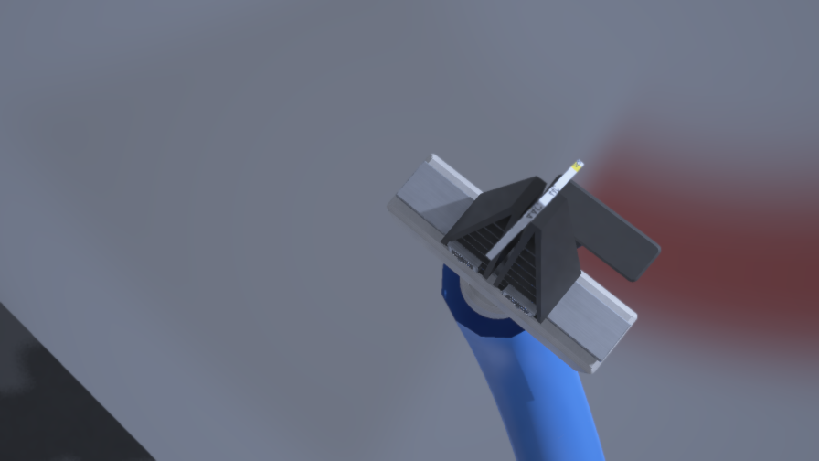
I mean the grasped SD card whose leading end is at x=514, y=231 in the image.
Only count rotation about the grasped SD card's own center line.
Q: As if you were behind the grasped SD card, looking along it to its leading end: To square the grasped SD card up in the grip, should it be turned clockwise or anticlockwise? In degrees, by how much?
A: 6.0° clockwise
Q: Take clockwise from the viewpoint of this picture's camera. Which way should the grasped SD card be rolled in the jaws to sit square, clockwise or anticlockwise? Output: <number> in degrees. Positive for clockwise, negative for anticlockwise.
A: -6.0
